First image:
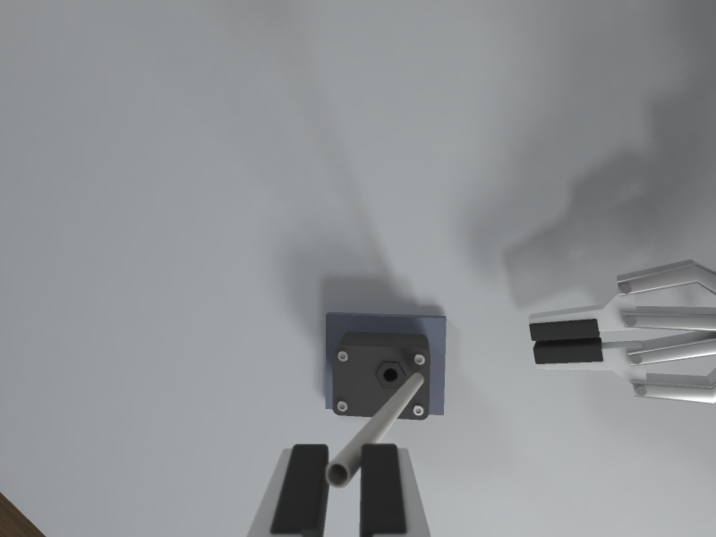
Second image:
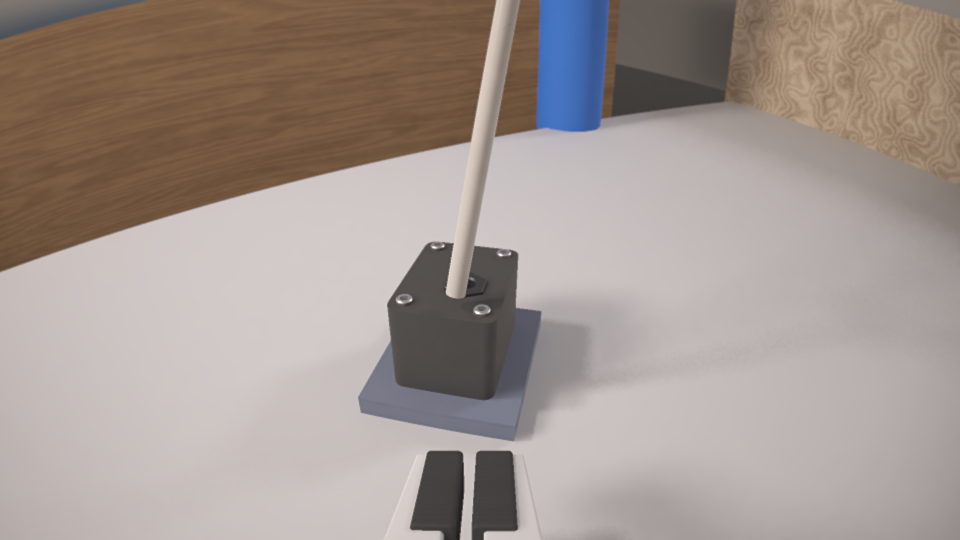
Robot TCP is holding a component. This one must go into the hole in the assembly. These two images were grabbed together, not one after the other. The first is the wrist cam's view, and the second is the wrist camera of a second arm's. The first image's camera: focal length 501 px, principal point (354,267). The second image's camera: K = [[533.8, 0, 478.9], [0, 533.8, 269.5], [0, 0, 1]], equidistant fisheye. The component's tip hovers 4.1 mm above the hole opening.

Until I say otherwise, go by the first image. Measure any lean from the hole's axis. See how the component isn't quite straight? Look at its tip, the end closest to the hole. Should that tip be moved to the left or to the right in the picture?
Left

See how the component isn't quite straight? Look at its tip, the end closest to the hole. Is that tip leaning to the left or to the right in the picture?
Right

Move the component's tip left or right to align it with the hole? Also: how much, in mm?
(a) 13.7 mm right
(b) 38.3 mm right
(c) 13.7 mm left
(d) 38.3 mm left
c

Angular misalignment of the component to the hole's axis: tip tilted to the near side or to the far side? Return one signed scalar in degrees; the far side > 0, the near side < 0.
7

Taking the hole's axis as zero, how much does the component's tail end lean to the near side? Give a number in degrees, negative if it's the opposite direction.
7

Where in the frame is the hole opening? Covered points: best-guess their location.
(390,375)

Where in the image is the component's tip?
(417,379)

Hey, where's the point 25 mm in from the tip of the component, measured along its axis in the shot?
(410,387)

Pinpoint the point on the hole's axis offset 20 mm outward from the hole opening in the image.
(388,387)

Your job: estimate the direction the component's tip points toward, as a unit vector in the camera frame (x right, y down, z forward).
[0.25, 0.06, 0.97]

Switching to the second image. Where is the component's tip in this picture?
(455,293)

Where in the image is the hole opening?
(466,282)

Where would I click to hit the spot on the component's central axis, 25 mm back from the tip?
(468,221)

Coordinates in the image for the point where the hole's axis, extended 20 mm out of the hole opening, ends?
(465,231)

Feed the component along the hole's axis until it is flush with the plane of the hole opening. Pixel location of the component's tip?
(455,304)

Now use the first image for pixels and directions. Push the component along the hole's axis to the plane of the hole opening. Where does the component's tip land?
(417,376)

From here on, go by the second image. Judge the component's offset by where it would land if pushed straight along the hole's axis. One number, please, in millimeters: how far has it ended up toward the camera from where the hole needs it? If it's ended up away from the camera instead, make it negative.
+13.3 mm

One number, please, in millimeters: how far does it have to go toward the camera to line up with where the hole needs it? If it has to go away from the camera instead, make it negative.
-13.3 mm

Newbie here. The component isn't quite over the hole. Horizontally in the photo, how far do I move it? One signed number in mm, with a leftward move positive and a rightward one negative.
-3.5 mm

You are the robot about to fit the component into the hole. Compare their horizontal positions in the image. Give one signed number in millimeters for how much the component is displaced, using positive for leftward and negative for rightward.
+3.5 mm
